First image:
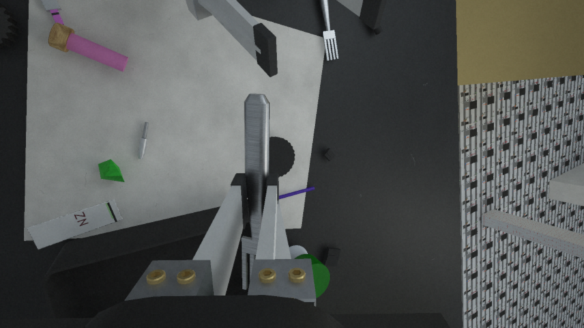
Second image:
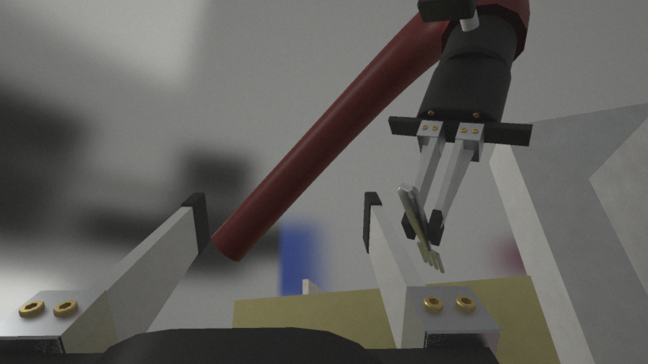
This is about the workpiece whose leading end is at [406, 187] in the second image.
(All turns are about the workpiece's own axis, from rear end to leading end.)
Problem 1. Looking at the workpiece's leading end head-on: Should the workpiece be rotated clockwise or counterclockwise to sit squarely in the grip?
counterclockwise
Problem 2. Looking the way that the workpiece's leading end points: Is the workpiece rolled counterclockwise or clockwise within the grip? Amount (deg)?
counterclockwise, 18 degrees
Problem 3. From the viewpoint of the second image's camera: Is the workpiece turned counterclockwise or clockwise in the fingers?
clockwise
